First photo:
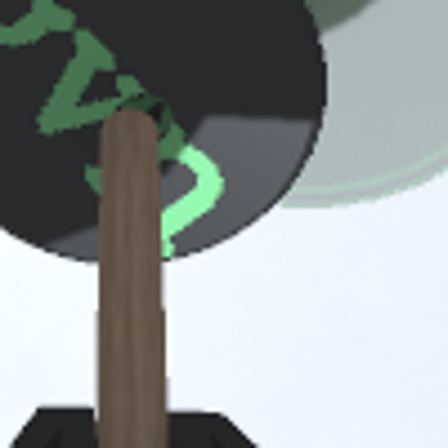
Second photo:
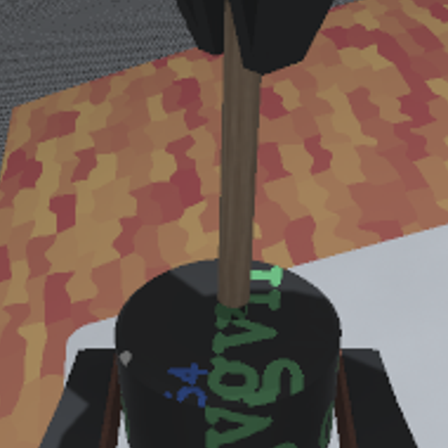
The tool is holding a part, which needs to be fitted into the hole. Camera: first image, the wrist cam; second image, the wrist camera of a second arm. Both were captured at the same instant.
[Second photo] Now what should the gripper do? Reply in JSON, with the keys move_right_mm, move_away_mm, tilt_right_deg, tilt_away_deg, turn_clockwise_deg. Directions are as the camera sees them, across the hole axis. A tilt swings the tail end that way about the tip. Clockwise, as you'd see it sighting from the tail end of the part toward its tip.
{"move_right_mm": -0.3, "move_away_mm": 1.2, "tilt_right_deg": -2, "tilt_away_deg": 3, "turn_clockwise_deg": 0}
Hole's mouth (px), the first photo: x=142, y=120
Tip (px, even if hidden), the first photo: x=130, y=131
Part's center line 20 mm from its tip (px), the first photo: x=131, y=299
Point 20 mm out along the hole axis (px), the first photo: x=164, y=287
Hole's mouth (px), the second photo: x=231, y=309
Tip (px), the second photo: x=233, y=299
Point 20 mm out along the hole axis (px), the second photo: x=230, y=172
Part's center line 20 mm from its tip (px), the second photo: x=238, y=162
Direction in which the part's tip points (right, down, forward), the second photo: [-0.03, 0.74, 0.67]
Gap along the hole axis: 2.6 mm
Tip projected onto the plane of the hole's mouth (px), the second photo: x=233, y=315
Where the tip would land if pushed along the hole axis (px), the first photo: x=127, y=112
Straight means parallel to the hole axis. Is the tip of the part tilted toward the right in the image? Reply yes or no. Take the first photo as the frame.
yes
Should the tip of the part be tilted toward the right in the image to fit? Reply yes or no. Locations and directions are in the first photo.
no
